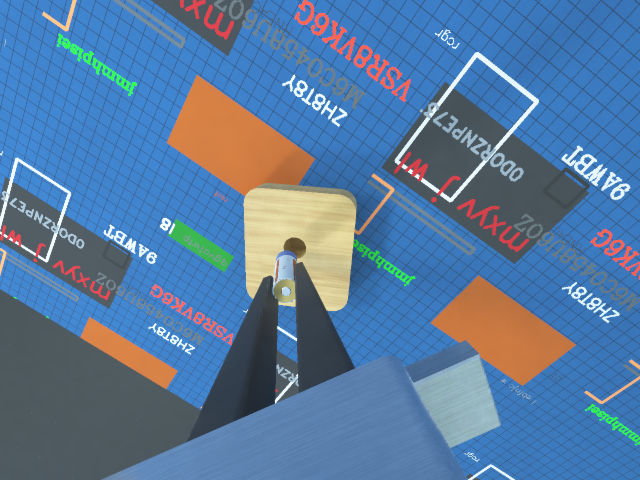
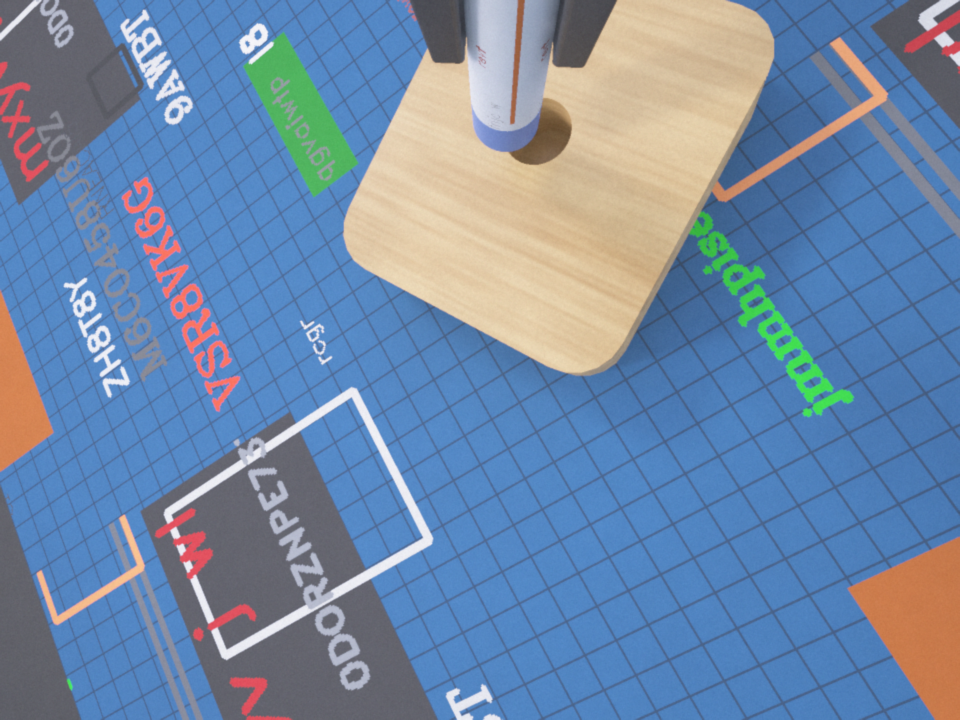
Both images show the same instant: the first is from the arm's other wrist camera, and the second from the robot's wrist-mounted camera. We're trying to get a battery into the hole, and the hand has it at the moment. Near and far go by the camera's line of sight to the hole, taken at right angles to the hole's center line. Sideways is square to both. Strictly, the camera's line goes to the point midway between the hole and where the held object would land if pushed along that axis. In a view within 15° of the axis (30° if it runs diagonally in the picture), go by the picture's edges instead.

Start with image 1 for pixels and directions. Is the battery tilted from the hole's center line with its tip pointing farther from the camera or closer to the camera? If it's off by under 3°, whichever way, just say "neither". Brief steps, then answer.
Tip at (286, 260)
50 mm back along its center line: (286, 290)
If it were straight, that would be at (263, 298)
The difference has a component of 16.5 px closer to the camera
At about 1.63 px/mm, that's 16.5 / 1.63 = 10.1 mm
Its rear end leans asin(10.1 / 50) = 12° that way, so its tip points farther from the camera
=> farther

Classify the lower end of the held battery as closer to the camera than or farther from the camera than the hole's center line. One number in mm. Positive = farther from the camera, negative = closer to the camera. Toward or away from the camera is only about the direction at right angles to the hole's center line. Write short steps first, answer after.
Image 1: tip at (286, 260), hole at (294, 248)
Image 2: tip at (505, 120), hole at (537, 131)
Let g be the gap along the axis, d the offset away from image 1's camera, and s the offset to the right in image 1
s ≈ -0.6 mm
In image 1 it looks 9.9 mm out along the axis: 0.42 g + 0.91 d = 9.9
In image 2 it looks 4.9 mm out along the axis: 0.46 g - 0.21 d - 0.86 s = 4.9
Solving: g = 12.0 mm, d = 5.4 mm
=> 5.4

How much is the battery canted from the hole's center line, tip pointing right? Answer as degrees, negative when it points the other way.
-9
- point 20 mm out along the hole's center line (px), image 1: (288, 259)
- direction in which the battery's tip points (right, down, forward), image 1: [-0.12, -0.24, 0.96]
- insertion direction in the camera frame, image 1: [0.13, -0.32, 0.94]
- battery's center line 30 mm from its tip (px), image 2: (509, 36)
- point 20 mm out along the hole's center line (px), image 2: (518, 86)
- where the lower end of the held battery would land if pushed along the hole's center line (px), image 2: (517, 144)
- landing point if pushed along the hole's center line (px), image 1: (290, 253)
